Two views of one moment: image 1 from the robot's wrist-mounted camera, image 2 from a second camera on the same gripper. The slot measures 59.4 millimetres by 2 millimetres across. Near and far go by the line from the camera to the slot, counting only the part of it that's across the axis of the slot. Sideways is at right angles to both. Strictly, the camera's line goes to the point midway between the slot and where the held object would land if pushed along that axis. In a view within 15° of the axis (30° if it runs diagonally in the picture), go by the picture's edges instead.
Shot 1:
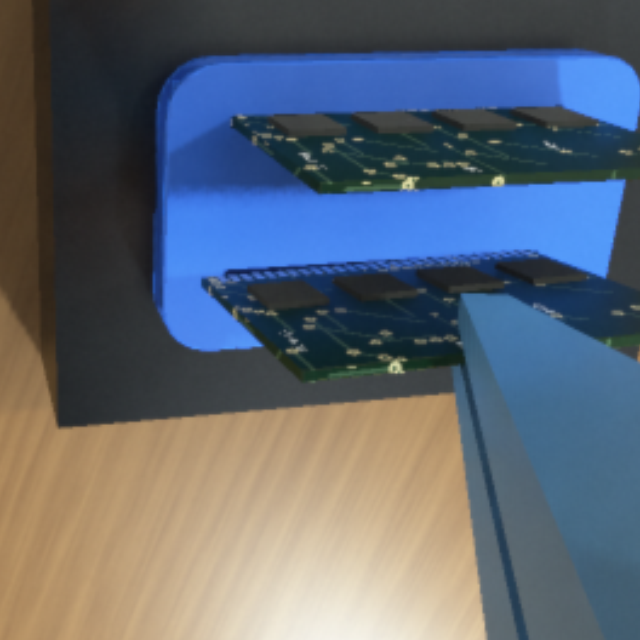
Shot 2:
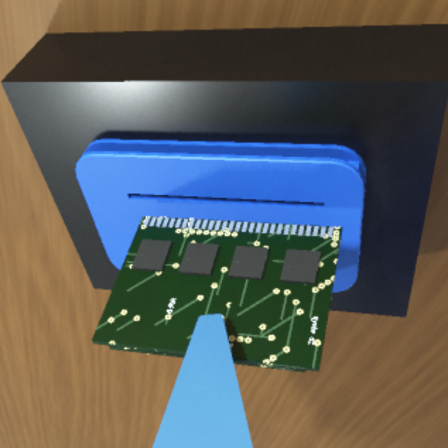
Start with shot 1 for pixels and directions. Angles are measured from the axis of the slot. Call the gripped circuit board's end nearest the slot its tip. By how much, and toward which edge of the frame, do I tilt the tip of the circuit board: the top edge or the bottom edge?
6° toward the top edge
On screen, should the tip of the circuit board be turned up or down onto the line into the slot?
up
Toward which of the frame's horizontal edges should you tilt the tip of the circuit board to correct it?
Toward the top edge
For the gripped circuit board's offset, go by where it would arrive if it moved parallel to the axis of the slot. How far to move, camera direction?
6.2 mm away from the camera.
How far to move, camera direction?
6.2 mm away from the camera.
